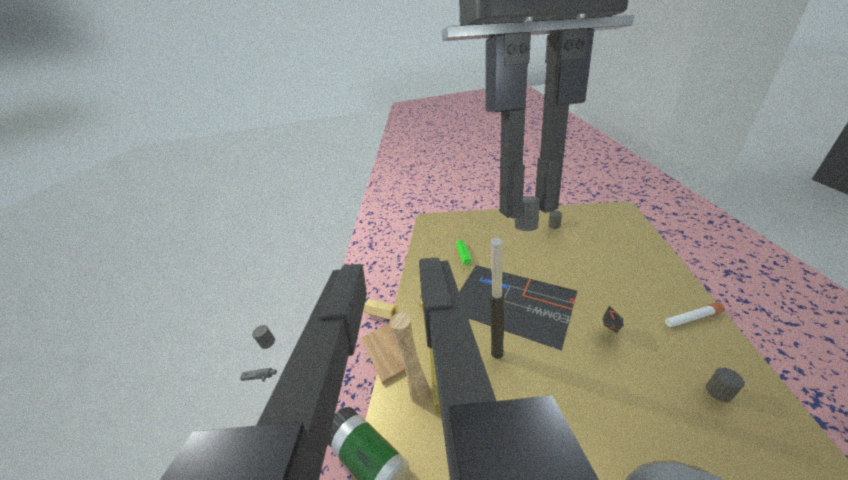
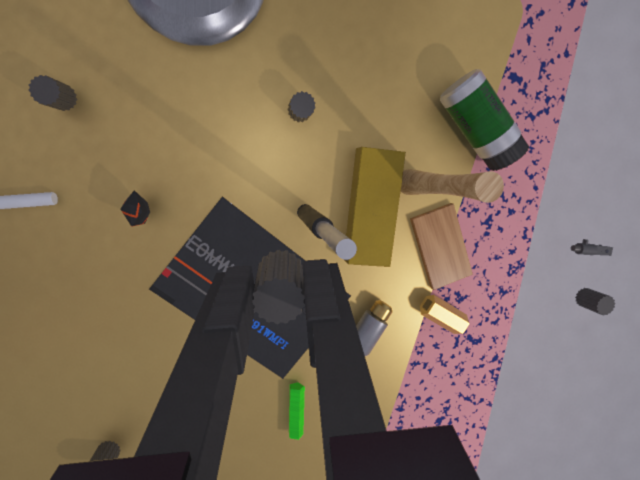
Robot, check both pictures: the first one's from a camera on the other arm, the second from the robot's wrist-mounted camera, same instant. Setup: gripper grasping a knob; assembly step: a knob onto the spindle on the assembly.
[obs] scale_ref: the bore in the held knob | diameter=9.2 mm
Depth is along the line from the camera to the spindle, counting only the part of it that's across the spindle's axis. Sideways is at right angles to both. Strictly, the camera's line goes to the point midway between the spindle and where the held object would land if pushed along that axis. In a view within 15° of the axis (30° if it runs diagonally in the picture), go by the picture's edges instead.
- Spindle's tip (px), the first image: (496, 241)
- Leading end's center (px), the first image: (526, 227)
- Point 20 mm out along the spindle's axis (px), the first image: (496, 220)
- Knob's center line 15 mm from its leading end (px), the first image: (527, 209)
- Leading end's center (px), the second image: (280, 270)
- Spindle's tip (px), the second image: (346, 249)
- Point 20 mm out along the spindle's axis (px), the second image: (358, 260)
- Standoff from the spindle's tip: 2.3 mm
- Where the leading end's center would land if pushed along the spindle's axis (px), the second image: (280, 269)
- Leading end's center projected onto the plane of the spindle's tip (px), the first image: (526, 229)

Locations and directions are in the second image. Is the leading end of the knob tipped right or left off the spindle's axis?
Right

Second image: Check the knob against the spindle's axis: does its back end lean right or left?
Left

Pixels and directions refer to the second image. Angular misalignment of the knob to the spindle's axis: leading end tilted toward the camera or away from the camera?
Toward

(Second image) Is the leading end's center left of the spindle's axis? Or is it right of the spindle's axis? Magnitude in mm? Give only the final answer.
28.0 mm left

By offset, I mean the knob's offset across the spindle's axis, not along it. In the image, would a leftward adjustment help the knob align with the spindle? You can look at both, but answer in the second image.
No

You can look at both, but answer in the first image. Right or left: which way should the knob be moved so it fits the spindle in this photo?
left

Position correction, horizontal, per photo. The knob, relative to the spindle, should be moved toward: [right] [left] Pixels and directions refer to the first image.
Left

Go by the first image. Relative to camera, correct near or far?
Near
